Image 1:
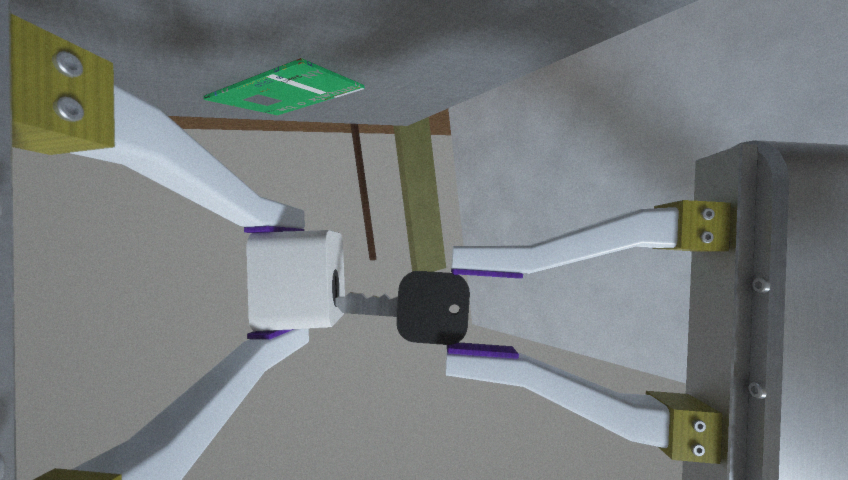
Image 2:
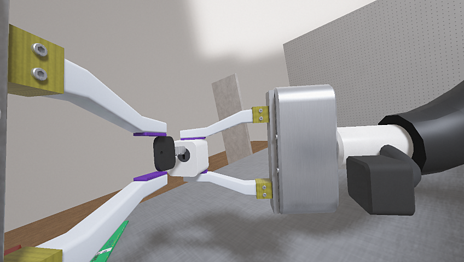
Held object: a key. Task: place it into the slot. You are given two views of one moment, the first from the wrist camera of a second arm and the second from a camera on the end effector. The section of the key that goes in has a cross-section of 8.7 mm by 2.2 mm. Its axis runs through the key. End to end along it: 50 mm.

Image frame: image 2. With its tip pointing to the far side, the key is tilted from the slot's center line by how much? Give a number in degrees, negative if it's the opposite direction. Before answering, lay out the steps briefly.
If it were straight, the key would be seen about 31° from end-on
It's seen about 24° from end-on
Its tail end leans 31 - 24 = 7° to the near side, so its tip points to the far side
Final answer: +7
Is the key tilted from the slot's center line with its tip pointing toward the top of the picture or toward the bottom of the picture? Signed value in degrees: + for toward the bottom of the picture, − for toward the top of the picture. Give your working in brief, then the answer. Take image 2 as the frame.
Tip at (185, 150)
50 mm back along its center line: (156, 154)
If it were straight, that would be at (150, 161)
The difference has a component of 5.0 px toward the top of the picture
At about 1.36 px/mm, that's 5.0 / 1.36 = 3.7 mm
Its tail end leans asin(3.7 / 50) = 4° that way, so its tip points toward the bottom of the picture
Final answer: +4
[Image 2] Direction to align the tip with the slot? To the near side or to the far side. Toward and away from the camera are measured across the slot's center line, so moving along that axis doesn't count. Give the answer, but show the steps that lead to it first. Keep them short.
Image 2: tip at (185, 150), slot at (183, 154)
Image 1: tip at (336, 300), slot at (335, 287)
Let g be the gap along the axis, d the offset away from image 2's camera, and s the offset downward in image 2
s ≈ -3.8 mm
In image 2 it looks -2.7 mm out along the axis: 0.53 g + 0.85 d + 0.02 s = -2.7
In image 1 it looks 0.1 mm out along the axis: 0.98 g + 0.17 d - 0.07 s = 0.1
Solving: g = 0.4 mm, d = -3.3 mm
Final answer: far side
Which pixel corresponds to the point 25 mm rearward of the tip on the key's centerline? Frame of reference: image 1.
(401, 305)
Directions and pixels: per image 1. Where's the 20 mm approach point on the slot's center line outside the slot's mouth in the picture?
(387, 285)
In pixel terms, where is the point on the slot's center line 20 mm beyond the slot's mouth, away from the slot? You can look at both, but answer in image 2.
(172, 159)
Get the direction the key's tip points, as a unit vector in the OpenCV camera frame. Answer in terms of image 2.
[0.18, 0.04, 0.98]
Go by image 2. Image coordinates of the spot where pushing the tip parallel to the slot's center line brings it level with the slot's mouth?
(185, 150)
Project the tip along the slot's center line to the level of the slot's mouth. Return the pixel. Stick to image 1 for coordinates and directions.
(335, 300)
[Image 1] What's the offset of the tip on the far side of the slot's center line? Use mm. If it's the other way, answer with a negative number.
-1.6
